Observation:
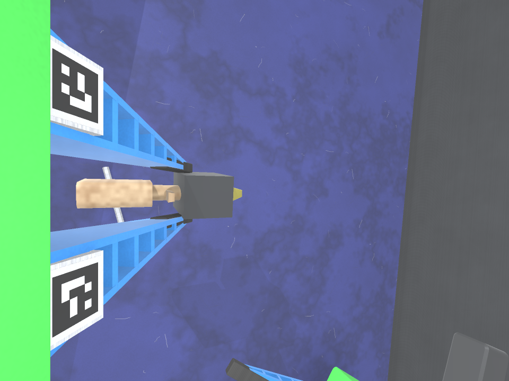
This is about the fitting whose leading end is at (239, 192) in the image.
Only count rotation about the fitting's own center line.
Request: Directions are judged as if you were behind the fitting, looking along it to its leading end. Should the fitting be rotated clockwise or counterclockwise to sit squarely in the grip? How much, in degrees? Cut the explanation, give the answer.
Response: counterclockwise, 7 degrees
